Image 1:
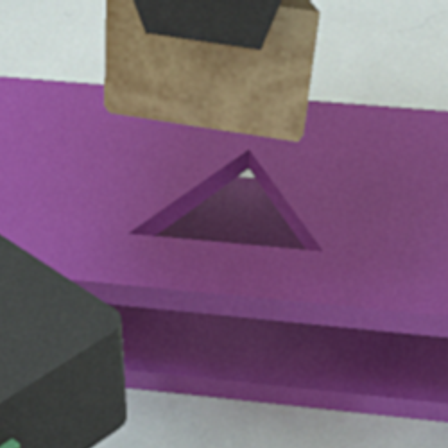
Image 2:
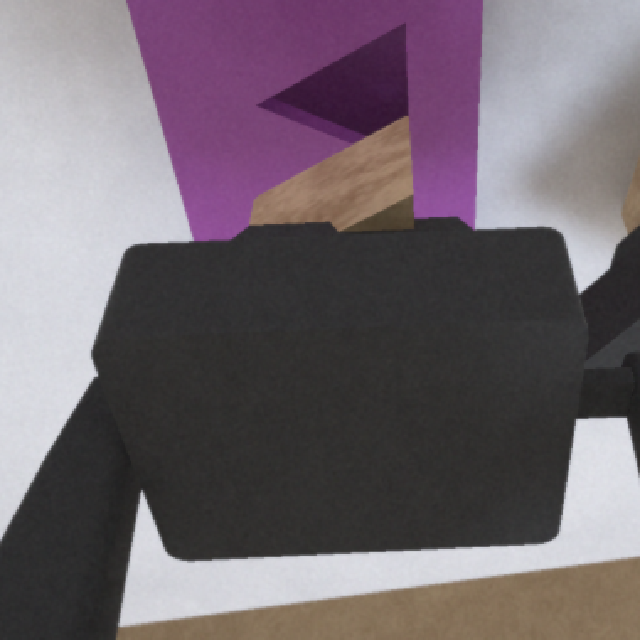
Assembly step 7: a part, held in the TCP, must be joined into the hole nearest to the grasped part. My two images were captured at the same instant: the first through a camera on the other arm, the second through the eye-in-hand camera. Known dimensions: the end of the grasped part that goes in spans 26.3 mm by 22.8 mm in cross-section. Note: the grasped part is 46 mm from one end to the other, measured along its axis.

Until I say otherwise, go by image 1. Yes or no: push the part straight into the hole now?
No. Tilt the part's tail end 4 degrees to the left, pivoting on its tip. Move the part 3.0 mm to the right. Then guide it straight in.
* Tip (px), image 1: x=211, y=98
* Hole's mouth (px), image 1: x=233, y=209
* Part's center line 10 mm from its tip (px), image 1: x=217, y=30
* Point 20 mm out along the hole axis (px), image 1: x=234, y=84
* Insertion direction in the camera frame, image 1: [0.01, 0.71, 0.70]
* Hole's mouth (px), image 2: x=357, y=101
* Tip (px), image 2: x=358, y=191
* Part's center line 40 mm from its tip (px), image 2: x=354, y=409
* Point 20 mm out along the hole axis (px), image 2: x=355, y=185
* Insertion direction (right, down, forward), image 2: [-0.04, -0.70, 0.71]
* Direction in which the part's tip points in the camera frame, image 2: [-0.04, -0.64, 0.76]
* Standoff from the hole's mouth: 17.8 mm
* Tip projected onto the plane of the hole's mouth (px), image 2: x=360, y=116
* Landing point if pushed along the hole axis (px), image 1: x=212, y=208

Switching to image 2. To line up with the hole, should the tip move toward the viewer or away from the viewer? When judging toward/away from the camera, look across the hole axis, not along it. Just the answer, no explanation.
Toward

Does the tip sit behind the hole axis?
Yes
